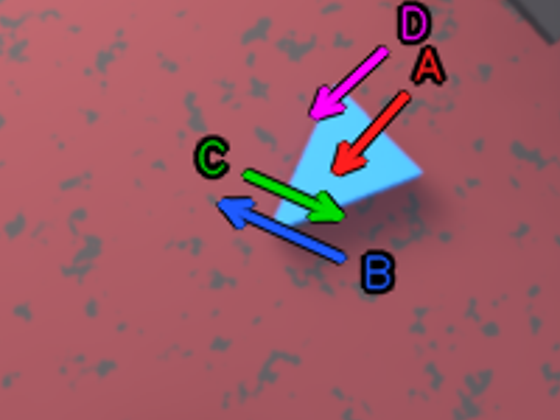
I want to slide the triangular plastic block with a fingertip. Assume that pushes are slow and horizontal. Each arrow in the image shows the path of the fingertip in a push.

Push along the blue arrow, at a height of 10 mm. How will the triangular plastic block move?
It slides, and turns clockwise by about 25° (seen from above).

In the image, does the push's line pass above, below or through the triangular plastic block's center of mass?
Below it

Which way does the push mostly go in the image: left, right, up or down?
left

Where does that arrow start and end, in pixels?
From (341, 257) to (224, 204)
